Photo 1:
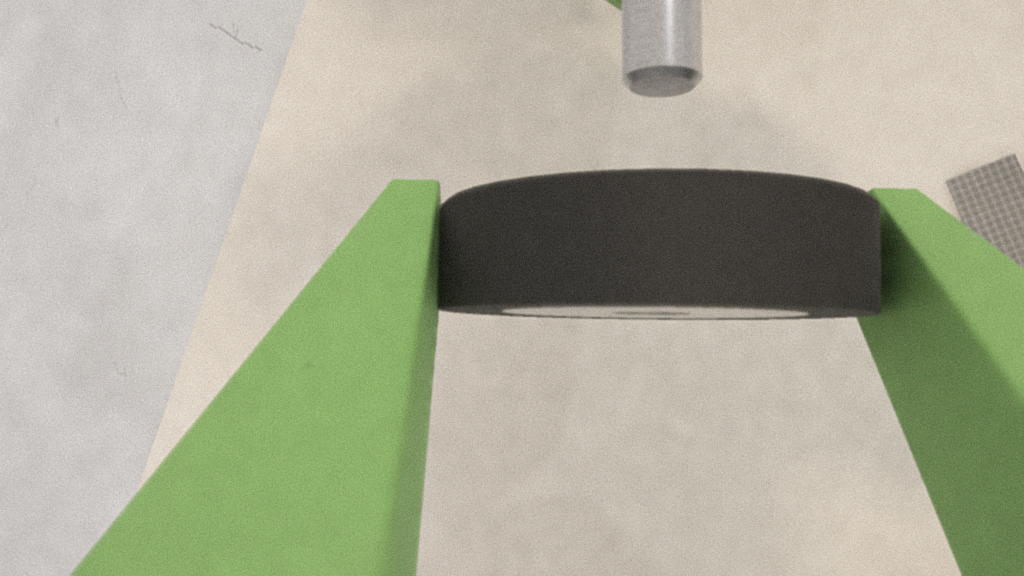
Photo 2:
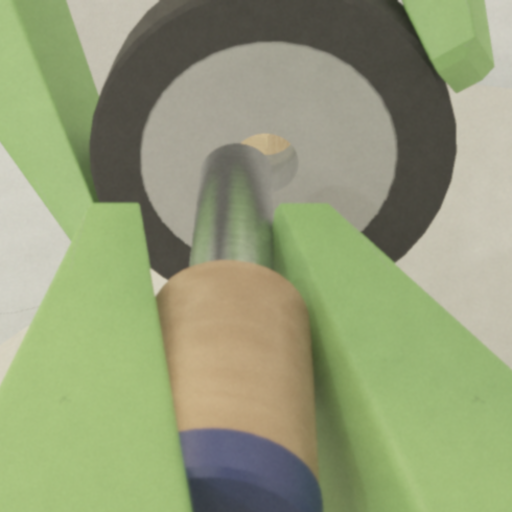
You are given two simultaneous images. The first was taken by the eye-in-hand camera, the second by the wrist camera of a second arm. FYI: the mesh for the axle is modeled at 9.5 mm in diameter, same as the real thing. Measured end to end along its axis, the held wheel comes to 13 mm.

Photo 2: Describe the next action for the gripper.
Tilt the held wheel's back end 2 deg toward the camera, pivoting on its leading end. Shift the held wheel 4 mm left and 6 mm toward the camera. Then slide it straight on.
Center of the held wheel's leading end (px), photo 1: [652, 208]
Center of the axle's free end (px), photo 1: [662, 87]
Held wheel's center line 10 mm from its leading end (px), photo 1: [651, 288]
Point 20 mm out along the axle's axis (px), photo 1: [663, 254]
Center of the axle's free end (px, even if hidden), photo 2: [236, 171]
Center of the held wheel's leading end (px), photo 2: [264, 164]
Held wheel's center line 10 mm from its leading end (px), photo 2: [266, 135]
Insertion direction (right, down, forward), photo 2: [-0.18, 0.60, -0.78]
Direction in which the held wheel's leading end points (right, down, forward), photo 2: [-0.21, 0.56, -0.80]
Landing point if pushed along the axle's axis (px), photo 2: [264, 211]
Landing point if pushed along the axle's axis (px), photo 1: [651, 106]
